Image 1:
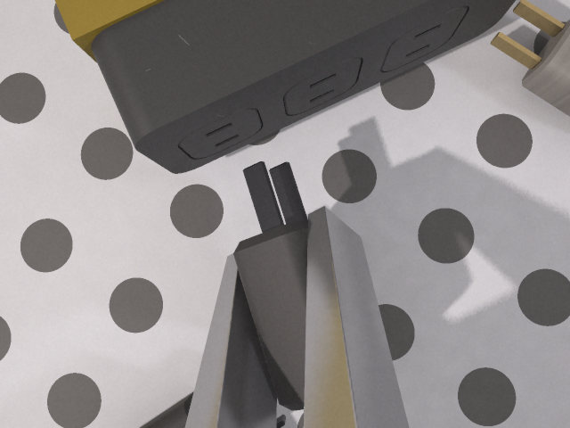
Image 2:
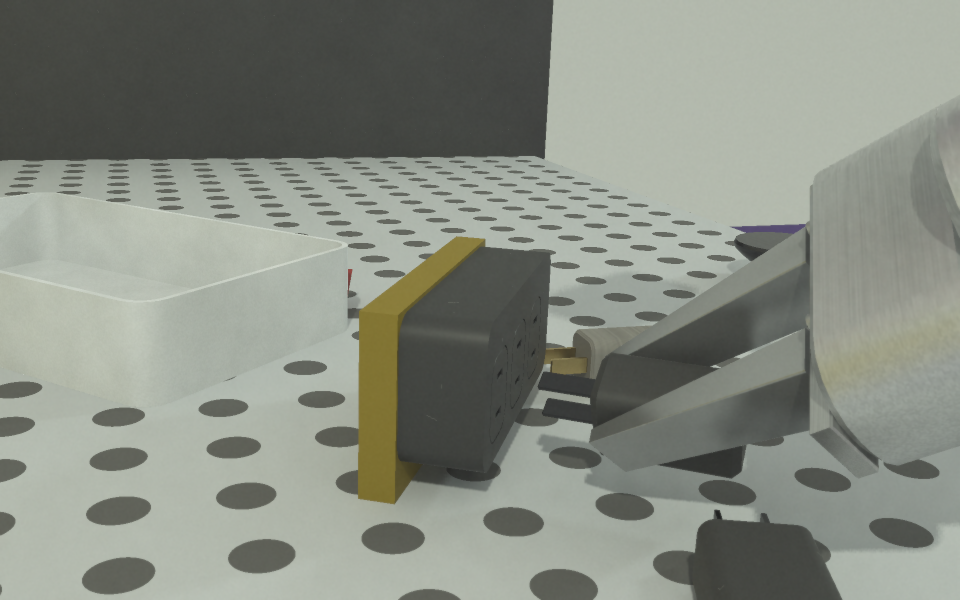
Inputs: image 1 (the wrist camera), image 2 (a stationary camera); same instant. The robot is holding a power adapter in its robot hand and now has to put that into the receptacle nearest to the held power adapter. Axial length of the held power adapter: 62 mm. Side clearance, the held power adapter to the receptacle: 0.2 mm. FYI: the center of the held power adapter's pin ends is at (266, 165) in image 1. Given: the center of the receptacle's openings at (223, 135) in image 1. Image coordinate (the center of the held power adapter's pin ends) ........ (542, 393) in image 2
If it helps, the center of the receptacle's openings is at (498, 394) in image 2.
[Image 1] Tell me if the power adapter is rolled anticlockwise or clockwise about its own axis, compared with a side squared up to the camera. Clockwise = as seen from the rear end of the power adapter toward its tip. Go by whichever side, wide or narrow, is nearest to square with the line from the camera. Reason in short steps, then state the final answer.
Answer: Across its tip, its midline runs from (257, 169) to (275, 161)
Square to the camera, that would run from (255, 168) to (277, 161)
So it's rolled about 32° anticlockwise
Answer: Anticlockwise

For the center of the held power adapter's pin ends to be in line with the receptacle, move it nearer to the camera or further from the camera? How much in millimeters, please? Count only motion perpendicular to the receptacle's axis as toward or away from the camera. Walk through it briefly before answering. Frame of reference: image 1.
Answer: Image 1: tip at (266, 165), receptacle at (223, 135)
Image 2: tip at (542, 393), receptacle at (498, 394)
Let g be the gap along the axis, d the offset away from image 1's camera, and s the offset to the right in image 1
s ≈ 7.3 mm
In image 1 it looks 12.0 mm out along the axis: 0.96 g + 0.28 d - 0.01 s = 12.0
In image 2 it looks -1.8 mm across the axis (down is positive): 0.94 d - 0.34 s = -1.8
Solving: g = 12.4 mm, d = 0.7 mm
Answer: 0.7 mm nearer

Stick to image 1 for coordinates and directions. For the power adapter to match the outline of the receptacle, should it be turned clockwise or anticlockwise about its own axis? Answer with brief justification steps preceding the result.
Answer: Across its tip, its midline runs from (257, 169) to (275, 161)
Matched to the receptacle, that would run from (255, 168) to (277, 161)
So it's rolled about 30° anticlockwise
Answer: Clockwise

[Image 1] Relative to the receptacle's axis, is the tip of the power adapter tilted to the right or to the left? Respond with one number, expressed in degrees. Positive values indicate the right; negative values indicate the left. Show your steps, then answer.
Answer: Tip at (266, 165)
30 mm back along its center line: (300, 270)
If it were straight, that would be at (313, 265)
The difference has a component of 14.3 px to the left
At about 3.75 px/mm, that's 14.3 / 3.75 = 3.8 mm
Its rear end leans asin(3.8 / 30) = 7° that way, so its tip points to the right
Answer: 7

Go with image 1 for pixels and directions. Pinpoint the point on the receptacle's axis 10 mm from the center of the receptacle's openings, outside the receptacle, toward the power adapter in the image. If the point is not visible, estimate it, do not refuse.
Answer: (238, 168)

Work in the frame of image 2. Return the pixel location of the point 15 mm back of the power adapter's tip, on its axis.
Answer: (589, 401)

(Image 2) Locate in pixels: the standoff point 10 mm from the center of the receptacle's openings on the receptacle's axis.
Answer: (530, 398)

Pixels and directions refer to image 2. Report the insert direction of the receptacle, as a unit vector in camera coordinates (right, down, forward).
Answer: [-0.97, -0.10, 0.21]

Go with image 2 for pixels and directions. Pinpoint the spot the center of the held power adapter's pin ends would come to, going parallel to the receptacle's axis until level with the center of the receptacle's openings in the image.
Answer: (503, 388)

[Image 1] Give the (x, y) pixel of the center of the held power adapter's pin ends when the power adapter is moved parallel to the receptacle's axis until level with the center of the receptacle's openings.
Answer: (247, 125)

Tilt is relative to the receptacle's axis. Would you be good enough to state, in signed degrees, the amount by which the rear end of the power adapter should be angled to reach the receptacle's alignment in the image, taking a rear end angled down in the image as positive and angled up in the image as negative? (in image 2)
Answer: -2°

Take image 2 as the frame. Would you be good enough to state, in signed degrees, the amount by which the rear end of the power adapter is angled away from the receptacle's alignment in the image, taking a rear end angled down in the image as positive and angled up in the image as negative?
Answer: +2°
